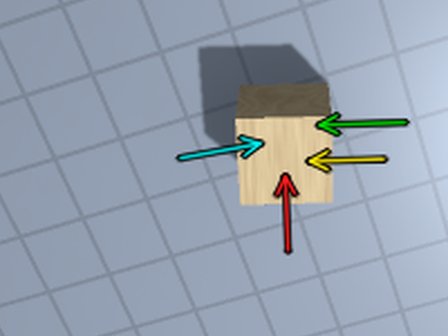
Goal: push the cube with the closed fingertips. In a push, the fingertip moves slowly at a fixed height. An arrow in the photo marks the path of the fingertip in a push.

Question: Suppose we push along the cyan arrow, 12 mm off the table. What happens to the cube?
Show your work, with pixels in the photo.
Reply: The push goes from (179, 158) to (260, 143).
In the photo, it goes mostly right.
The center of mass is at (285, 142).
The push's line passes through the center of mass.
Pushing right, through the center of mass, slides it with almost no turn.
Answer: It slides along with almost no turn.
